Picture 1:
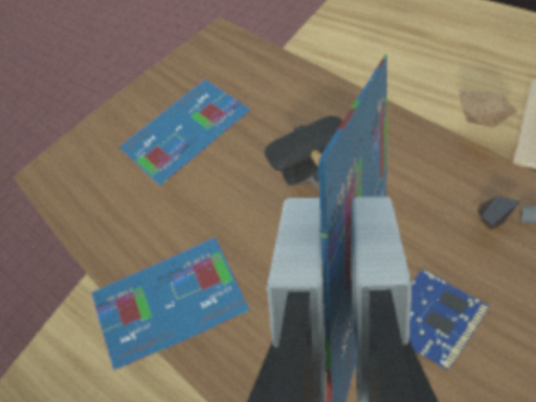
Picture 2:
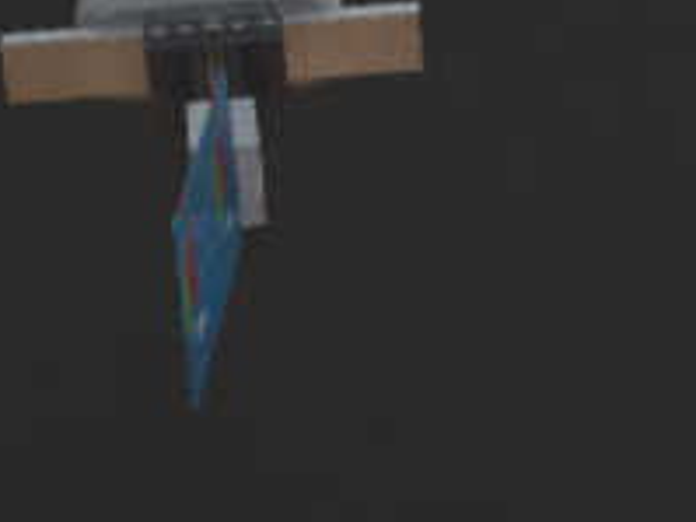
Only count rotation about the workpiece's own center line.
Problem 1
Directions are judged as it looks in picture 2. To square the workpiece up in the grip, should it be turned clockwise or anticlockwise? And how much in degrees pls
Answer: 0 deg
